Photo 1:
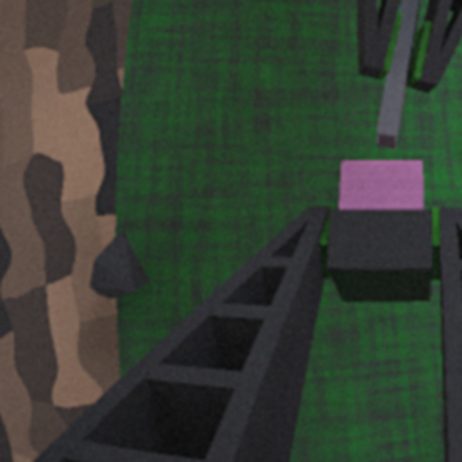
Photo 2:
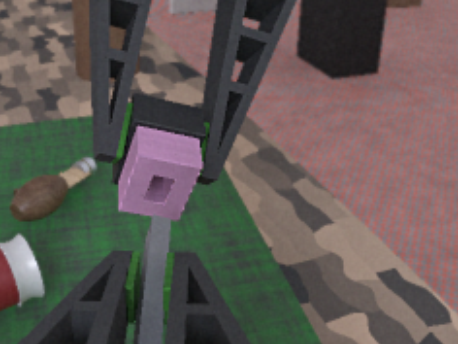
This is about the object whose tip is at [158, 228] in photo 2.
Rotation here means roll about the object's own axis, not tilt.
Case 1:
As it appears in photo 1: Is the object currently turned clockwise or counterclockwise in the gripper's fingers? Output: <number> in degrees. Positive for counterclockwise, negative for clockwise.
15
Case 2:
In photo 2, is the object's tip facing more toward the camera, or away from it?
Away
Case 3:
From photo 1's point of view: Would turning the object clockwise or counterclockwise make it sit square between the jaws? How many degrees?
Clockwise, 15°
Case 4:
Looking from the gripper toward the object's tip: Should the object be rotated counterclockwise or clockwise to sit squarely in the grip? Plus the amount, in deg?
Counterclockwise, 15°
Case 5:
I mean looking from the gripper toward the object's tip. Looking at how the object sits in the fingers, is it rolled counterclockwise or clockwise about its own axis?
Clockwise
